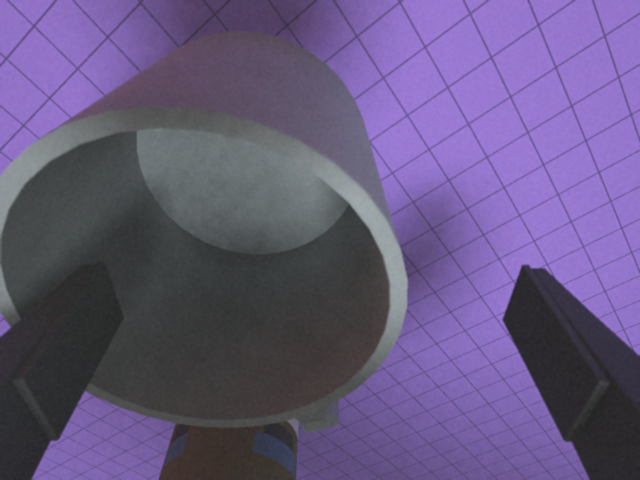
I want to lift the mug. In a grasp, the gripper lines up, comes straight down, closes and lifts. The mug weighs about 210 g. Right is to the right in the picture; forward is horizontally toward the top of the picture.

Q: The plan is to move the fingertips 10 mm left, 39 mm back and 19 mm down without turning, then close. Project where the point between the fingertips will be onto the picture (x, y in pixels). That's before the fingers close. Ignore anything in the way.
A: (283, 345)

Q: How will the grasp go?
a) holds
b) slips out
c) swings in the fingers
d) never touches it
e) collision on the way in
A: a
